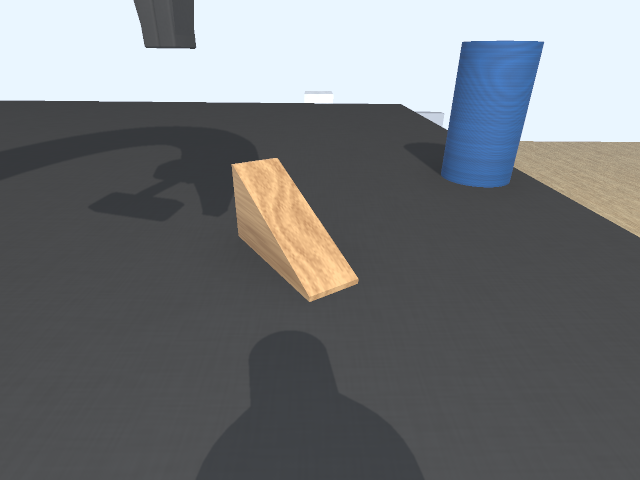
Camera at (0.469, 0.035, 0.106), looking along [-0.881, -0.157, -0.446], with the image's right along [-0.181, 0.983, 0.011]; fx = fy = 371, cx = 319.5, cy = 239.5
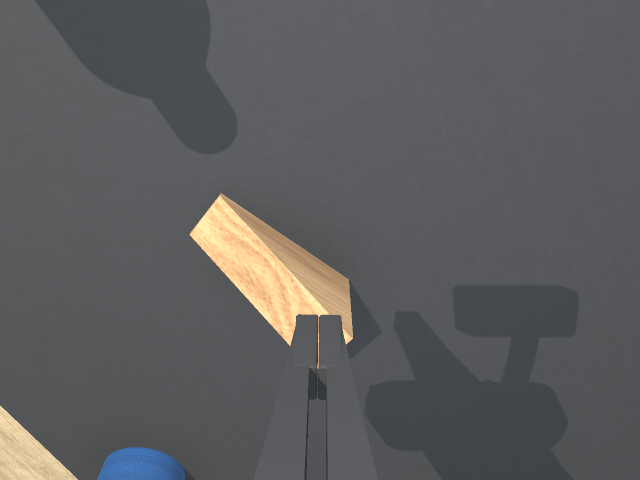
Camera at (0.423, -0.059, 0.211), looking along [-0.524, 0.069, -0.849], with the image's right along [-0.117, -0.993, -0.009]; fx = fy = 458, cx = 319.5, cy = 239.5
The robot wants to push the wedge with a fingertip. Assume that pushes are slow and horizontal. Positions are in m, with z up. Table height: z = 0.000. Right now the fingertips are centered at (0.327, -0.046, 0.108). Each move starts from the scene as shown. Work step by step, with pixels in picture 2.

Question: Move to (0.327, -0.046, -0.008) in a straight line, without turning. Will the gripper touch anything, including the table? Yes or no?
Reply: Path of the gripper's tip: (318, 330) to (321, 174)
Height above the table: 0.108 m to -0.008 m
After 0.109 m, a finger hits the table at (332, 191).
Answer: Yes

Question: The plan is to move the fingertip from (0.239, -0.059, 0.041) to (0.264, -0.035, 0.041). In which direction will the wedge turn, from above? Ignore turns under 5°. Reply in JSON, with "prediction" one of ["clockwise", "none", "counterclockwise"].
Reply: Center of mass: (288, 285)
Path: (363, 364) to (311, 333)
The line of the push goes through the center of mass.
That leaves almost no lever to turn it.
Answer: {"prediction": "none"}
